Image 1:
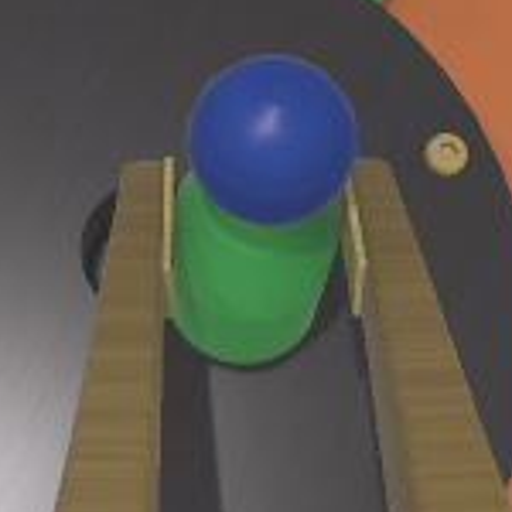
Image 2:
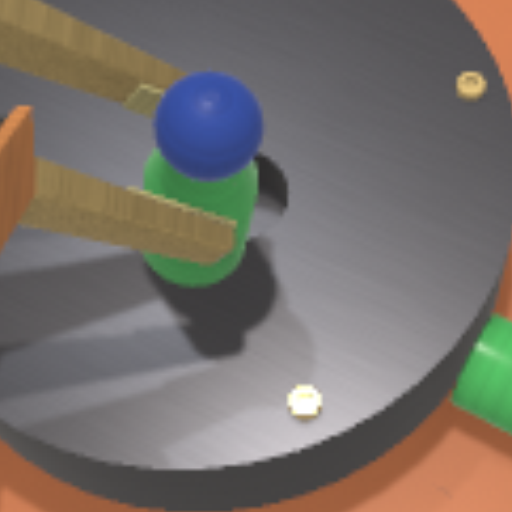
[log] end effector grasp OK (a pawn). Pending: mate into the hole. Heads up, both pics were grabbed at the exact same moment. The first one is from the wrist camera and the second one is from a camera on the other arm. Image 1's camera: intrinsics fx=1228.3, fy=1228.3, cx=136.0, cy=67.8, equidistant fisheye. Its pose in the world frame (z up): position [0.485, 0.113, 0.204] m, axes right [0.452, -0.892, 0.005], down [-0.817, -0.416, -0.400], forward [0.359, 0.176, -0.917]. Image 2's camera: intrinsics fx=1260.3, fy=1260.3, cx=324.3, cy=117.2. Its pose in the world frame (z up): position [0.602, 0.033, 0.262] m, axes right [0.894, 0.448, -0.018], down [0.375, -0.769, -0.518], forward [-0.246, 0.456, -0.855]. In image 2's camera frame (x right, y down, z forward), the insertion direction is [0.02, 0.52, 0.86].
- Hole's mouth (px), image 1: (153,249)
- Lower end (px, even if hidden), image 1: (242,295)
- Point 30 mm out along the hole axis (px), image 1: (157,184)
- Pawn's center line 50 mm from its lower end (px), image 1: (277,109)
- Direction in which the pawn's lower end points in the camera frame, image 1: [0.00, 0.55, 0.84]
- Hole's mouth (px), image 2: (237,194)
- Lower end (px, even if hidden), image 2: (193,239)
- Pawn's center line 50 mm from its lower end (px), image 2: (211,105)
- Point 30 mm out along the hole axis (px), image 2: (225,119)
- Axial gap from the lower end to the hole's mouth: 4.7 mm
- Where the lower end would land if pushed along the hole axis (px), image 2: (195,249)
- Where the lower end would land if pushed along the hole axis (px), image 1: (239,302)
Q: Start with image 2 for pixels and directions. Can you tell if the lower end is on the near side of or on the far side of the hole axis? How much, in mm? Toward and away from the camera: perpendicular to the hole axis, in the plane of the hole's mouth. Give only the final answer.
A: Near side, 10.3 mm
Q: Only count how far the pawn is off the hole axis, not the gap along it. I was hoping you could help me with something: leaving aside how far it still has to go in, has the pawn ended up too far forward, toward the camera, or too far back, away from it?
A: forward
